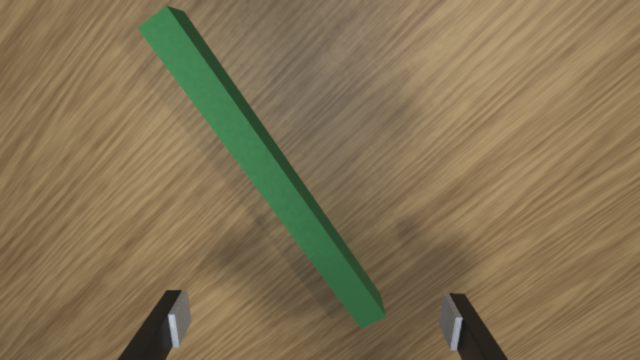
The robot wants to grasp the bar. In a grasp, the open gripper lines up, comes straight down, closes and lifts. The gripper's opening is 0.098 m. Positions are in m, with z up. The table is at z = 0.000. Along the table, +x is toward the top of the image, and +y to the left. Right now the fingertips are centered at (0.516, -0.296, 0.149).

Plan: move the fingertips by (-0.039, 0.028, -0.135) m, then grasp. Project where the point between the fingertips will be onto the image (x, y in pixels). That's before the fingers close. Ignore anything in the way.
(282, 233)

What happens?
It swings in the fingers, since they grip too far from its center of mass.
